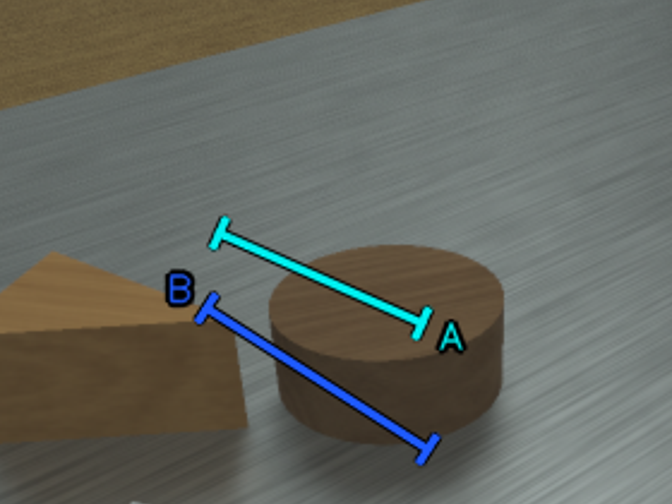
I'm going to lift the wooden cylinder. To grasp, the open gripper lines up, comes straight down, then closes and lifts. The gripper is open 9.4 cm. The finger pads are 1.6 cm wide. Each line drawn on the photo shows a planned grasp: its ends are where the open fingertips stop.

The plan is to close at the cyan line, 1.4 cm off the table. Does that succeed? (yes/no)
no
